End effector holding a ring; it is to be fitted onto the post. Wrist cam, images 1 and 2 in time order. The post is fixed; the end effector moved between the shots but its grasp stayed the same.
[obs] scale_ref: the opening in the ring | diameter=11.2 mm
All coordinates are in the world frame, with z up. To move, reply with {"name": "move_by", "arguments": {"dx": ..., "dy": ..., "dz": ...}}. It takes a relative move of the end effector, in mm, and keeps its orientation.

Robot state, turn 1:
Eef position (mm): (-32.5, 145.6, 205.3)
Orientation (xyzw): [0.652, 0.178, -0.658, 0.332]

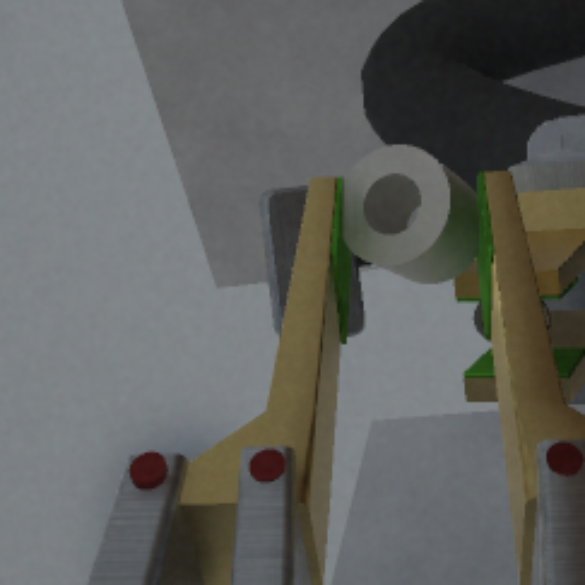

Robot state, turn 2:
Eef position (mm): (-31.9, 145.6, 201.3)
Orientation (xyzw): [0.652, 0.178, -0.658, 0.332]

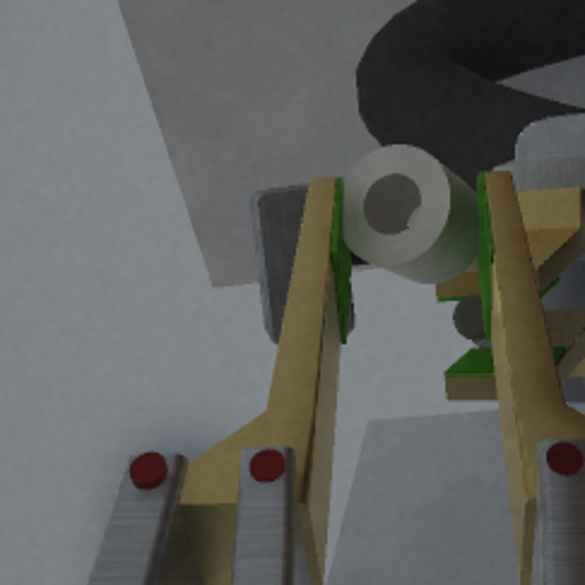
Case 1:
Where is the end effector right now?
(-31.9, 145.6, 201.3)
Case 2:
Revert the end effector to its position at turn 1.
{"name": "move_by", "arguments": {"dx": -0.6, "dy": 0.0, "dz": 4.0}}
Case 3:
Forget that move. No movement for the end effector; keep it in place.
{"name": "move_by", "arguments": {"dx": 0.0, "dy": 0.0, "dz": 0.0}}
